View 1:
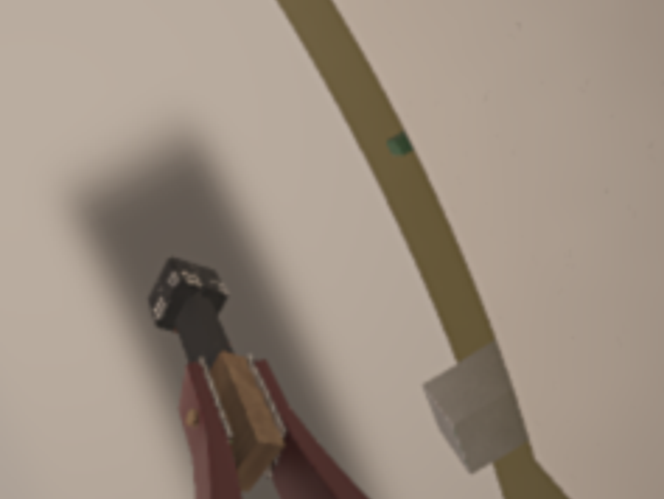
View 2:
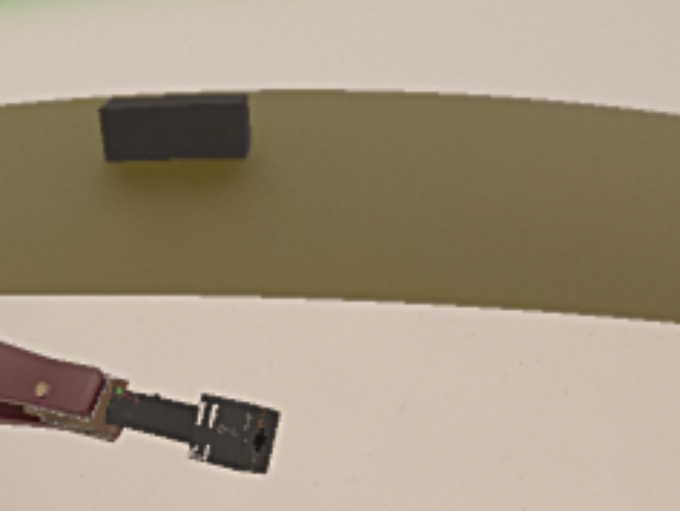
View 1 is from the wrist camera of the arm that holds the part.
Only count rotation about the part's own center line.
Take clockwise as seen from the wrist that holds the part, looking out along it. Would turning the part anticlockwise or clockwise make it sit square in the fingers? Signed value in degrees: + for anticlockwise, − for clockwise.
19
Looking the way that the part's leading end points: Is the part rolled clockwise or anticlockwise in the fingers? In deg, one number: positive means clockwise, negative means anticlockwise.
19
